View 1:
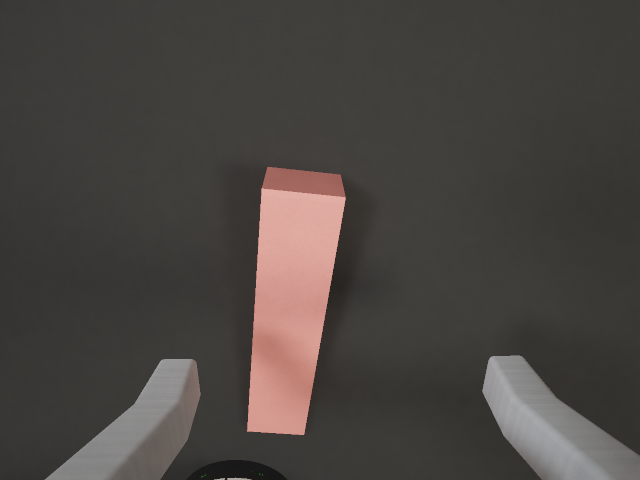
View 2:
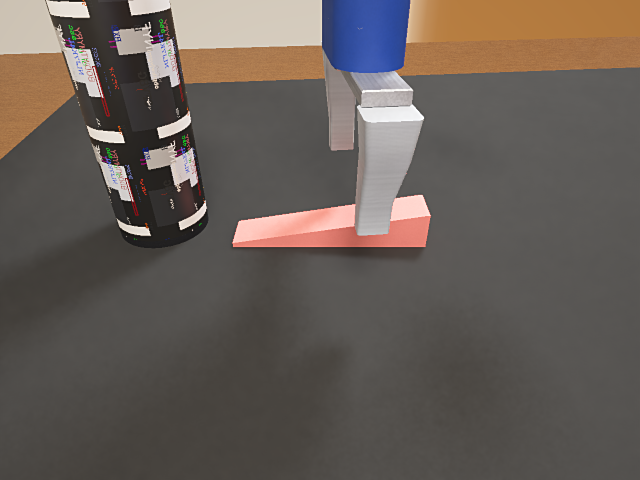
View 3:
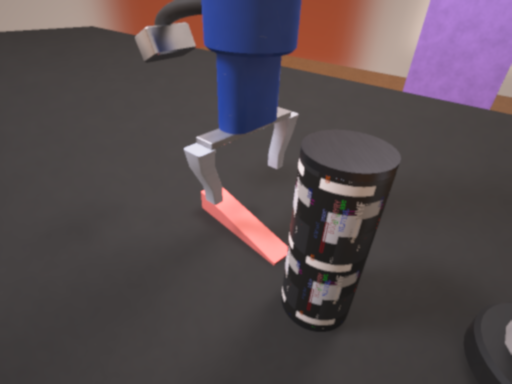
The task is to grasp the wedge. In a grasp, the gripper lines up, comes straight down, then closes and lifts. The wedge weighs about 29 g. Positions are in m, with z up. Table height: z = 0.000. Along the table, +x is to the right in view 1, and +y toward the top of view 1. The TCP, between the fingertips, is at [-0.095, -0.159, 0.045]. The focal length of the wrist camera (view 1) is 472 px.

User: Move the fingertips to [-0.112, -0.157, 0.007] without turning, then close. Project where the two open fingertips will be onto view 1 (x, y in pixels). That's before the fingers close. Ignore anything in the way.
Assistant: [171, 299] and [400, 298]

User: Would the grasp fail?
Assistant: No.

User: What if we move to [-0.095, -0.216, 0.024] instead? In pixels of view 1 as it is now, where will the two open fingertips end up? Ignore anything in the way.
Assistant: [228, 460] and [443, 457]

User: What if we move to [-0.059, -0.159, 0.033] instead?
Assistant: [328, 349] and [589, 346]

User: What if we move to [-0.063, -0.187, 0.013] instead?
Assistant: [314, 375] and [530, 373]

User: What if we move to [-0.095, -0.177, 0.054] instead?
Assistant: [198, 454] and [487, 450]

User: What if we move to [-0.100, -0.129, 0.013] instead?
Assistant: [195, 229] and [450, 229]

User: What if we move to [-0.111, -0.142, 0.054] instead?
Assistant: [119, 350] and [445, 347]
